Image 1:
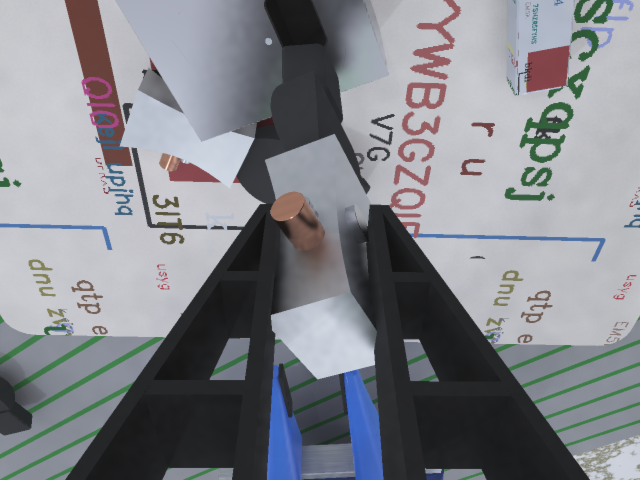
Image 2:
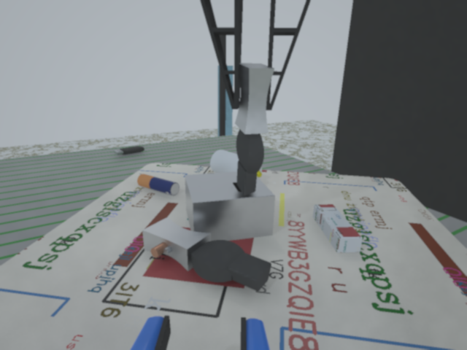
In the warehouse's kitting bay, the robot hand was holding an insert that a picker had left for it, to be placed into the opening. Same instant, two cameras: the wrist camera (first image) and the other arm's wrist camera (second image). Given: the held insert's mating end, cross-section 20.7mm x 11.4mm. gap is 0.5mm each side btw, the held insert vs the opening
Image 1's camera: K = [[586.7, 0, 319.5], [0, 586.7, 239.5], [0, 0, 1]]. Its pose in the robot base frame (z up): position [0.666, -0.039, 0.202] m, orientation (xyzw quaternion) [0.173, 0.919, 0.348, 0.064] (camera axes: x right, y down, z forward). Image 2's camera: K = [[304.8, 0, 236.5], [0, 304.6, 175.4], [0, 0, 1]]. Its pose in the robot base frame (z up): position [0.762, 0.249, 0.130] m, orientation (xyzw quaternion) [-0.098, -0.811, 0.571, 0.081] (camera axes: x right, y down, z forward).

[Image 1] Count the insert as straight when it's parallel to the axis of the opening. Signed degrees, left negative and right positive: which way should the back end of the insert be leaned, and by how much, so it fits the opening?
-3°
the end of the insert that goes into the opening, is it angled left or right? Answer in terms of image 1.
left
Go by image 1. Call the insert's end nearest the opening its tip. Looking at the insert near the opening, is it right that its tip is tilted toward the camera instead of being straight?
Yes
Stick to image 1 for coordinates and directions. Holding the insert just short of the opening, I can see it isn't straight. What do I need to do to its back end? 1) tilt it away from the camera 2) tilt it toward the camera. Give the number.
2
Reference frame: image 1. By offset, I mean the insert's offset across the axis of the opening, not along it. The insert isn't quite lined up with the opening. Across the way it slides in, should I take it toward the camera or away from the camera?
toward
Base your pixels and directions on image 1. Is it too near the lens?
No
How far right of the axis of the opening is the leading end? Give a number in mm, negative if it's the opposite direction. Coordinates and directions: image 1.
5
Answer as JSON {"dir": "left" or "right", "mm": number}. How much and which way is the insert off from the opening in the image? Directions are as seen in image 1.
{"dir": "right", "mm": 5}
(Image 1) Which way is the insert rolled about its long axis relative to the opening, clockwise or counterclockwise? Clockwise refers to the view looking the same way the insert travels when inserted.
counterclockwise
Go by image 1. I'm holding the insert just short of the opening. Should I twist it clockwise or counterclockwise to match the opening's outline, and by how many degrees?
Clockwise, 2 degrees.
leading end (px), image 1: (313, 68)
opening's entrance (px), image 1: (298, 29)
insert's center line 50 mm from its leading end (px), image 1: (321, 183)
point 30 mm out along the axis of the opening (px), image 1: (295, 76)
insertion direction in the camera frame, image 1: [0.00, -0.66, 0.75]
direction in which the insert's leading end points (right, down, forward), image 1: [-0.05, -0.74, 0.67]
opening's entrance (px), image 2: (242, 186)
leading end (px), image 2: (246, 188)
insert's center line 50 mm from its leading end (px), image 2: (250, 128)
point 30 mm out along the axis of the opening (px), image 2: (243, 151)
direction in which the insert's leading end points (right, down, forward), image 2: [-0.05, 0.89, 0.45]
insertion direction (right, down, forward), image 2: [-0.02, 0.94, 0.34]
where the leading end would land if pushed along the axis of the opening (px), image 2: (246, 191)
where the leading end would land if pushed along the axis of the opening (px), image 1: (313, 64)
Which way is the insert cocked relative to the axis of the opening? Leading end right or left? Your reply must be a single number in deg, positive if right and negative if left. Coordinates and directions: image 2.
-2
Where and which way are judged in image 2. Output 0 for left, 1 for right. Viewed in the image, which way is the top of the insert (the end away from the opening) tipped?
1
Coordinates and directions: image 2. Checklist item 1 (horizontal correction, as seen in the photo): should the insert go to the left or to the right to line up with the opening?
Left
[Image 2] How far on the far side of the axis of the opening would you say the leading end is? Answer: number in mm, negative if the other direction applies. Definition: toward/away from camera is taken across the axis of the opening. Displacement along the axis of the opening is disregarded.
-11
